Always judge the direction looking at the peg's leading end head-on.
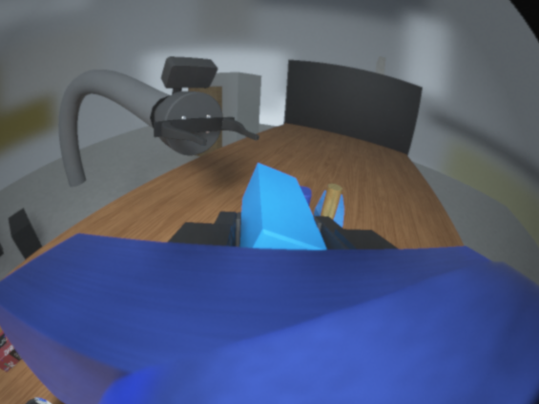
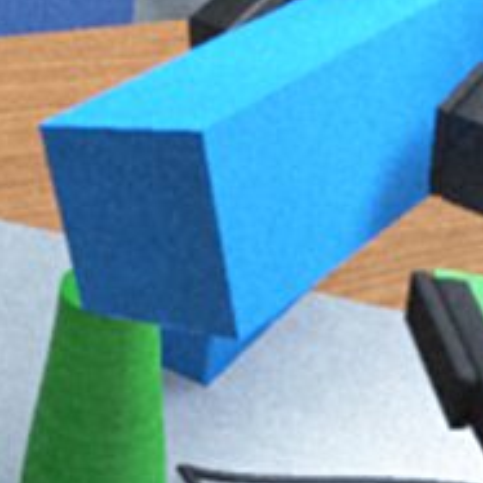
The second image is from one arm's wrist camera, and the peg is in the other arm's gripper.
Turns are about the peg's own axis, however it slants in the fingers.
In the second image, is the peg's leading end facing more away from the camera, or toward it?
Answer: Toward

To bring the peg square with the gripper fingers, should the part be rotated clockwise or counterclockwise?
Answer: Clockwise

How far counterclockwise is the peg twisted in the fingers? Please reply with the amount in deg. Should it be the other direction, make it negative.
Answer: 19
